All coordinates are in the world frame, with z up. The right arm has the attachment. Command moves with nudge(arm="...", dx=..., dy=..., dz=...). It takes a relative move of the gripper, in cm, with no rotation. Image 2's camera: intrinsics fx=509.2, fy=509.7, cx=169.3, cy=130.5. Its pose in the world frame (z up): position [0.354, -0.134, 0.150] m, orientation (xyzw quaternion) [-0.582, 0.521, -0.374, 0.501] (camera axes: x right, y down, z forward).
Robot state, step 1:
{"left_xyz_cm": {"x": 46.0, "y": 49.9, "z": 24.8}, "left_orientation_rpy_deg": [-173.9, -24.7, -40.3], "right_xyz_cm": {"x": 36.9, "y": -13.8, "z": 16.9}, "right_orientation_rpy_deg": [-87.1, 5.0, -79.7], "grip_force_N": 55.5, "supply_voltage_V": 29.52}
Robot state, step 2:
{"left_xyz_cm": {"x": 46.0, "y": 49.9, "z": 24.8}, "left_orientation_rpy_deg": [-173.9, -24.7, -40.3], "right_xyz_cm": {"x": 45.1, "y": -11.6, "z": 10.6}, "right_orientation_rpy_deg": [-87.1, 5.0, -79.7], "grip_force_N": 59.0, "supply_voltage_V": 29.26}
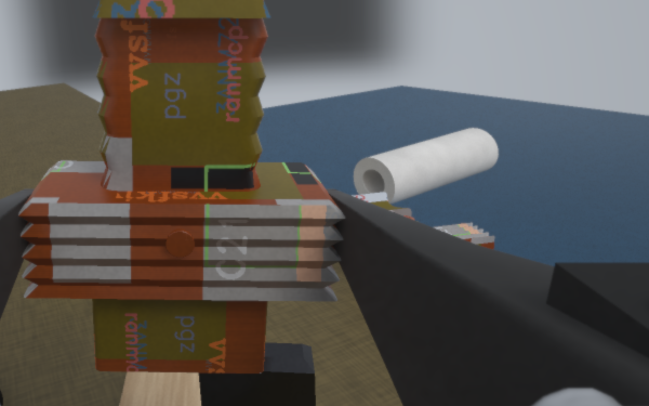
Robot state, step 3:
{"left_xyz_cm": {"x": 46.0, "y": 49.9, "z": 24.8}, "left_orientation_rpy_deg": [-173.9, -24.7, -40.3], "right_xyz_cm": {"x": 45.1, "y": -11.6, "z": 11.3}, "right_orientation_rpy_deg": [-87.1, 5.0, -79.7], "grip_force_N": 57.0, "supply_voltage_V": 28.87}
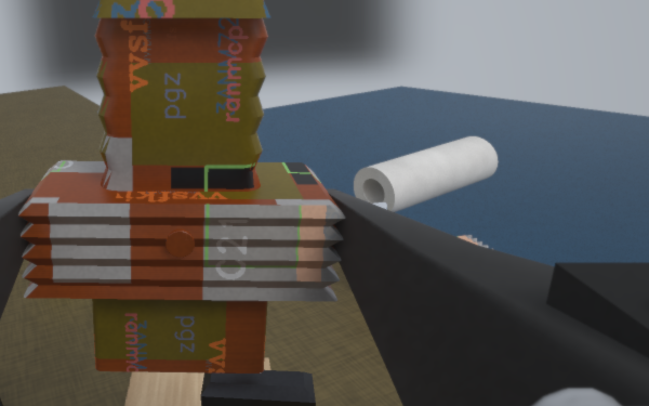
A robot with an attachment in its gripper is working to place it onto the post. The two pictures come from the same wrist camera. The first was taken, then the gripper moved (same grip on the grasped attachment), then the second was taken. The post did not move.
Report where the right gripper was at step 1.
{"x": 36.9, "y": -13.8, "z": 16.9}

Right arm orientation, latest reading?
[-87.1, 5.0, -79.7]

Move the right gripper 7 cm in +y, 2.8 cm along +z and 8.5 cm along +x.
nudge(arm="right", dx=8.5, dy=7.0, dz=2.8)
